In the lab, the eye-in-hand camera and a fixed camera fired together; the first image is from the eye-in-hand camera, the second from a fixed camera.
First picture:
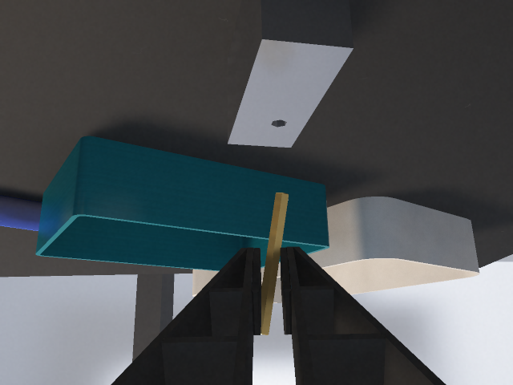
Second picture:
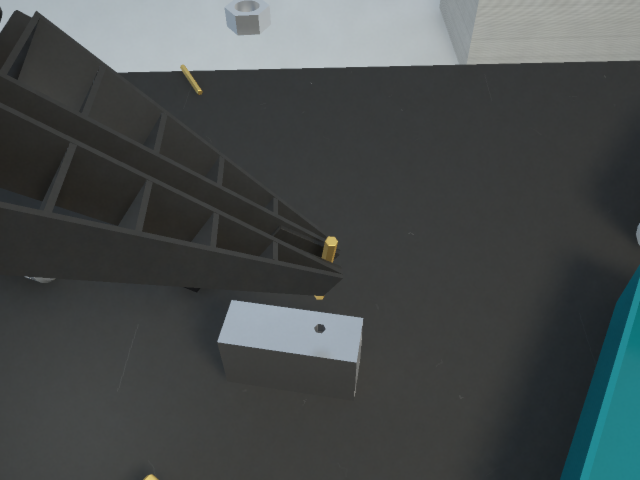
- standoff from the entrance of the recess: 22.7 mm
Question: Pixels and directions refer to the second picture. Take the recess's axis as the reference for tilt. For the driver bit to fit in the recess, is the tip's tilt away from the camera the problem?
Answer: Yes
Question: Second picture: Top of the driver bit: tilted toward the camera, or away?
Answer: Toward
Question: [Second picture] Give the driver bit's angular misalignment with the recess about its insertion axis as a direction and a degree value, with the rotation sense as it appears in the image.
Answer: anticlockwise 13 deg
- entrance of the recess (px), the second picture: (319, 328)
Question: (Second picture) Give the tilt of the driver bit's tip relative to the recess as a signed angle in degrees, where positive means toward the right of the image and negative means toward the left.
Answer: -6°
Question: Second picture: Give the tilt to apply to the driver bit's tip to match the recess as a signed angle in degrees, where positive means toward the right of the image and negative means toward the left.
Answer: +6°
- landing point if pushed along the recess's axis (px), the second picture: (320, 328)
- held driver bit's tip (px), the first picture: (282, 193)
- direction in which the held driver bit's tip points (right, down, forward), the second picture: [-0.10, 0.54, 0.84]
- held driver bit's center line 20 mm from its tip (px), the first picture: (272, 262)
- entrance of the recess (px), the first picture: (279, 123)
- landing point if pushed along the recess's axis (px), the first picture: (279, 123)
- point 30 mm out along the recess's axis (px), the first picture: (282, 218)
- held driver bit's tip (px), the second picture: (319, 295)
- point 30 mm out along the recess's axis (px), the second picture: (318, 284)
